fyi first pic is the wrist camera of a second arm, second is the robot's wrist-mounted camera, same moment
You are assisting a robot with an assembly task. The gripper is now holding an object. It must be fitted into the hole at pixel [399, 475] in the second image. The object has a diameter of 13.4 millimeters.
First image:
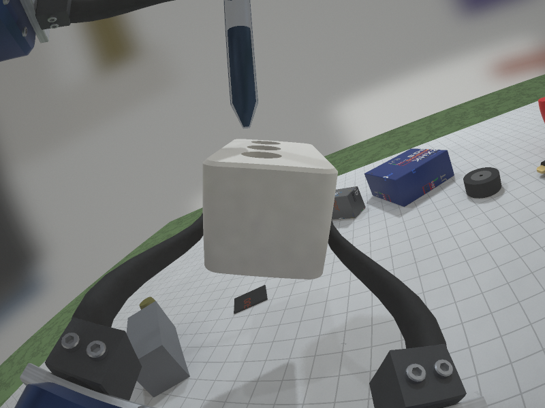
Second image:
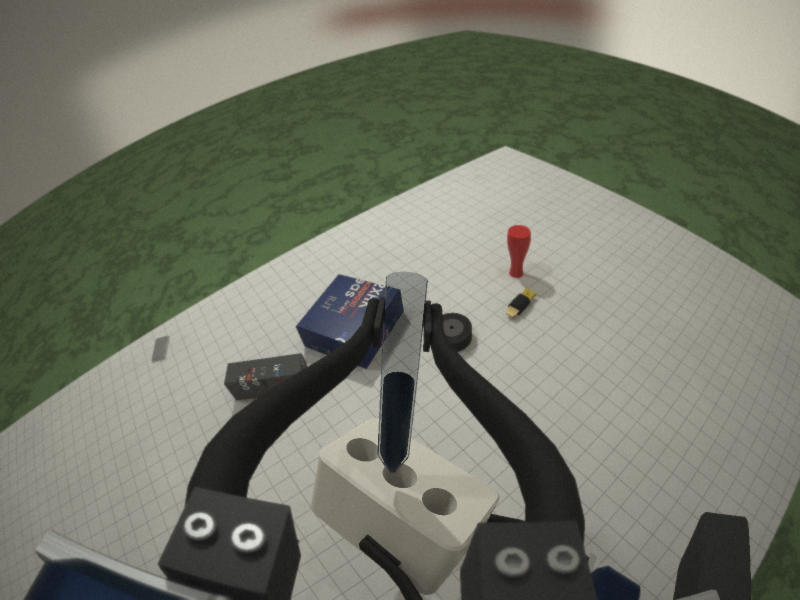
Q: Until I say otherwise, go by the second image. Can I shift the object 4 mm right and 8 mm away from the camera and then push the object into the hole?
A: Not yet. Swing the object's back end 8.6° right and 5.7° away from the camera, pivoting on its tip. Then make that move, and push it straight in.
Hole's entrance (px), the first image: (264, 147)
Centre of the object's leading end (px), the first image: (246, 128)
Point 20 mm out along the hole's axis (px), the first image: (266, 106)
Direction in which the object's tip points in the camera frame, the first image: [0.08, 0.97, 0.22]
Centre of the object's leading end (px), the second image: (391, 471)
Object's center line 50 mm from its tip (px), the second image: (398, 382)
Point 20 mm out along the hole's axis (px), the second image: (410, 444)
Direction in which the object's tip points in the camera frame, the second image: [-0.06, 0.90, 0.44]
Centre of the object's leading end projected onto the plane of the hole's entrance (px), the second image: (387, 484)
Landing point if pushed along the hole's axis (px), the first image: (245, 146)
